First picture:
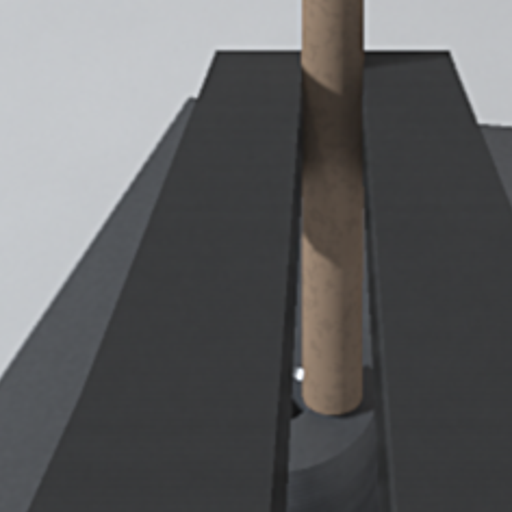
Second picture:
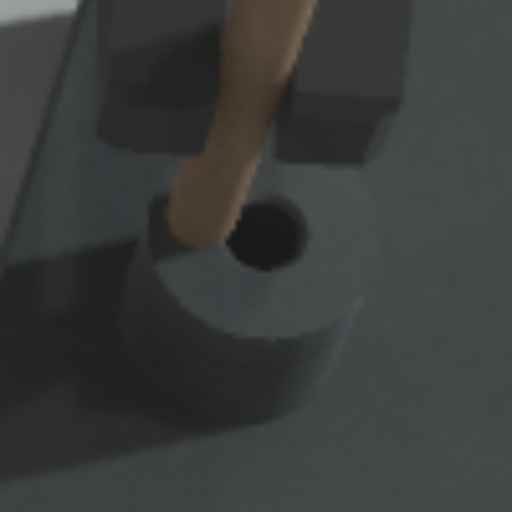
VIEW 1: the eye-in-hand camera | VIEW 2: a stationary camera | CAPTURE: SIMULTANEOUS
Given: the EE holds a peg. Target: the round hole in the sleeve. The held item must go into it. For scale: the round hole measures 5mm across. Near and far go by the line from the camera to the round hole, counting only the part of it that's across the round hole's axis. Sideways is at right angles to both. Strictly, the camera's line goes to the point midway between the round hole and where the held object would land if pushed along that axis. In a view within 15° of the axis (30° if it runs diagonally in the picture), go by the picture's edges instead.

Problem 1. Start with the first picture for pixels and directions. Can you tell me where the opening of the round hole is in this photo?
(279, 392)
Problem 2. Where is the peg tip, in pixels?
(332, 394)
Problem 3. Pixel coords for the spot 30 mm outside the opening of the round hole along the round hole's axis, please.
(261, 44)
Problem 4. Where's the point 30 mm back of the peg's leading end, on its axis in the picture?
(332, 23)
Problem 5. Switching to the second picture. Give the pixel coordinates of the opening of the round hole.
(263, 232)
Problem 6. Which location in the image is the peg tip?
(201, 214)
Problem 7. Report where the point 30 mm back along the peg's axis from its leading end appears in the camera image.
(266, 26)
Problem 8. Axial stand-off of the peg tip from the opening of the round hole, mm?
0.4 mm
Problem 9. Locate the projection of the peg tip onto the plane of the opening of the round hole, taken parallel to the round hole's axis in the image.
(200, 217)
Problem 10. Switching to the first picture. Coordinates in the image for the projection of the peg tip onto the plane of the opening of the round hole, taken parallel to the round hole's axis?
(332, 398)
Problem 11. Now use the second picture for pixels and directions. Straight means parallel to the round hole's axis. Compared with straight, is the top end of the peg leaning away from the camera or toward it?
Toward
